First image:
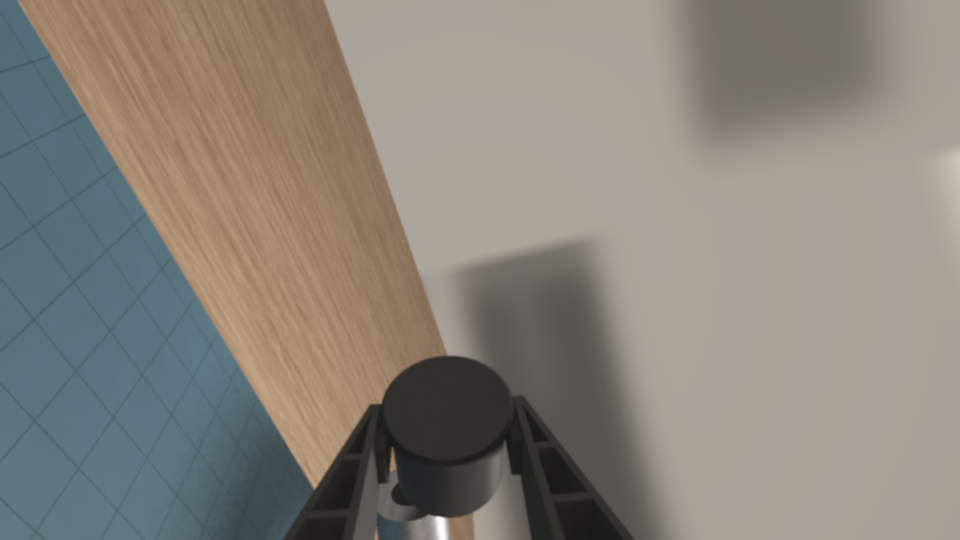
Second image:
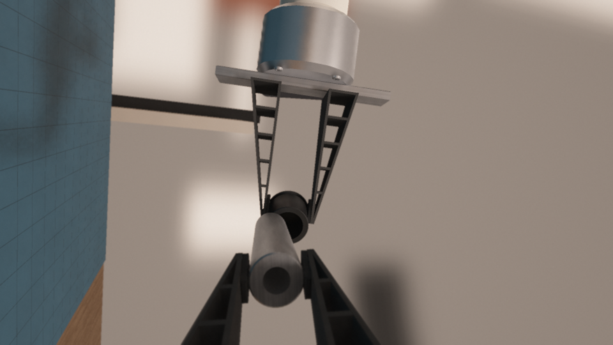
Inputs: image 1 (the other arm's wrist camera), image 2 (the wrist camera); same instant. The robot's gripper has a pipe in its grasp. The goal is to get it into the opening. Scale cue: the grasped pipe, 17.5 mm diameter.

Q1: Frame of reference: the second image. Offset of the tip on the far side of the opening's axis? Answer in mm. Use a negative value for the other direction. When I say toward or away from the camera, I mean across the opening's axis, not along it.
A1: -2.0
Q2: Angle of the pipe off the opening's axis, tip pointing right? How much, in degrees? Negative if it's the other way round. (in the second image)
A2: -3.0
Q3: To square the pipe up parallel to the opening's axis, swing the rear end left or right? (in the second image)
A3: left
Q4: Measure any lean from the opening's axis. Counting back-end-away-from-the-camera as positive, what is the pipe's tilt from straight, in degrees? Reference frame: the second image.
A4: -15.9 degrees
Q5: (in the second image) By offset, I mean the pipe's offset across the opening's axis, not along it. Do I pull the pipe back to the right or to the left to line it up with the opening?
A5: right
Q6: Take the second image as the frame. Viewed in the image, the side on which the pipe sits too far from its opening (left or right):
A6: Left
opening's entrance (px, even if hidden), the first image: (450, 467)
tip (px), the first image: (408, 491)
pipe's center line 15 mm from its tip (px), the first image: (414, 536)
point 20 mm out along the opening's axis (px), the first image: (451, 509)
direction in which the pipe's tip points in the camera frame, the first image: [-0.04, -0.91, -0.41]
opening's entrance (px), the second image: (287, 226)
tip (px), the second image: (270, 228)
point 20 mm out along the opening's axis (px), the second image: (288, 242)
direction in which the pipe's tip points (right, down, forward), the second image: [-0.12, -0.02, 0.99]
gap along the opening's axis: 7.6 mm
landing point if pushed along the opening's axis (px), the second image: (271, 222)
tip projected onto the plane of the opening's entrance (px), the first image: (406, 475)
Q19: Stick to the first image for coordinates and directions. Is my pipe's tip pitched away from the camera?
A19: Yes.
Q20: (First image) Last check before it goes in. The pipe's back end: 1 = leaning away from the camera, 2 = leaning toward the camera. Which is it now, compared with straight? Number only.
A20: 2
